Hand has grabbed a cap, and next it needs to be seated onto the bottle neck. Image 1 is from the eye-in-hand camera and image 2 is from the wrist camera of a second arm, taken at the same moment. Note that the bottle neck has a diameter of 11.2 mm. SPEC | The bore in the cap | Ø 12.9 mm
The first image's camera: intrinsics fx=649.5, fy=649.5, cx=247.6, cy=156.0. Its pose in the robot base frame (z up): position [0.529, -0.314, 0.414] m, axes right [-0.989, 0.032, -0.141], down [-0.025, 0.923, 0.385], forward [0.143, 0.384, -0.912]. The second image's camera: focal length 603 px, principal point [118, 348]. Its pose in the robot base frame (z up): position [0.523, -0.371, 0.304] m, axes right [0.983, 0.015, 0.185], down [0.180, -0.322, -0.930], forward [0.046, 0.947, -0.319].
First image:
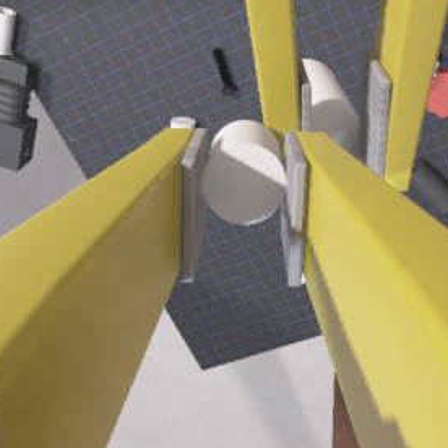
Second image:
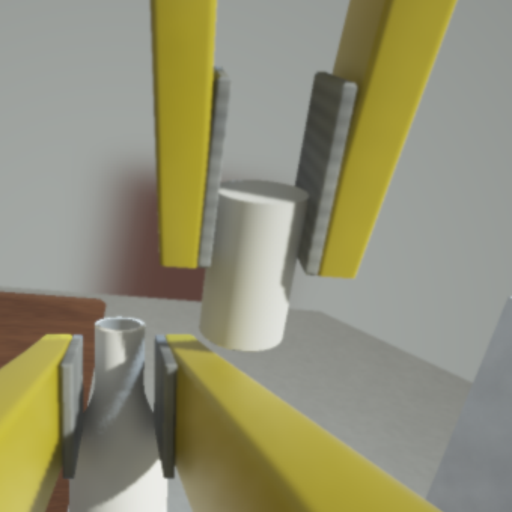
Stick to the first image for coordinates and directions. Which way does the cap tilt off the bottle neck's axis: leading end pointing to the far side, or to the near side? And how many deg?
far side, 10°

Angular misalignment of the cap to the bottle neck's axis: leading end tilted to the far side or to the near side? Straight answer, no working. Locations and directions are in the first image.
far side

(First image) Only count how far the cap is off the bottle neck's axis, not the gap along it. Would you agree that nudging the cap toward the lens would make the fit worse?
Yes

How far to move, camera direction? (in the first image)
16.4 mm away from the camera.

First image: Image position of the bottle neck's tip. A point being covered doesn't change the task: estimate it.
[344, 189]

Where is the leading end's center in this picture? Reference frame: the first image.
[245, 154]

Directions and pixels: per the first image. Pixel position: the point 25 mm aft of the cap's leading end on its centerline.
[244, 180]

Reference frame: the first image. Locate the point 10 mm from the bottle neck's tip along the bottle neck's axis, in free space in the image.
[351, 207]

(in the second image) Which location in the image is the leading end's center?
[239, 332]

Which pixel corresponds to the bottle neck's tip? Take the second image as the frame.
[119, 323]

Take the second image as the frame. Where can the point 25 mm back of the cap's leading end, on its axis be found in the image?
[258, 209]

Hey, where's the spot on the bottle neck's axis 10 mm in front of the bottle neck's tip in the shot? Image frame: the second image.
[120, 279]

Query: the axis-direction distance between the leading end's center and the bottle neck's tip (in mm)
2.0 mm

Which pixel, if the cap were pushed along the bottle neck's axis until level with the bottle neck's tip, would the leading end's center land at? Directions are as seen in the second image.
[239, 341]

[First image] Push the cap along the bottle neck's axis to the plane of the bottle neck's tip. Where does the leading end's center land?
[245, 150]

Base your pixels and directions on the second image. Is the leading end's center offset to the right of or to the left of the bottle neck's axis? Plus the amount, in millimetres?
right, 25.1 mm

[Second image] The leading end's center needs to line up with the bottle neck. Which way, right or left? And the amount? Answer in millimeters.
left, 25.1 mm
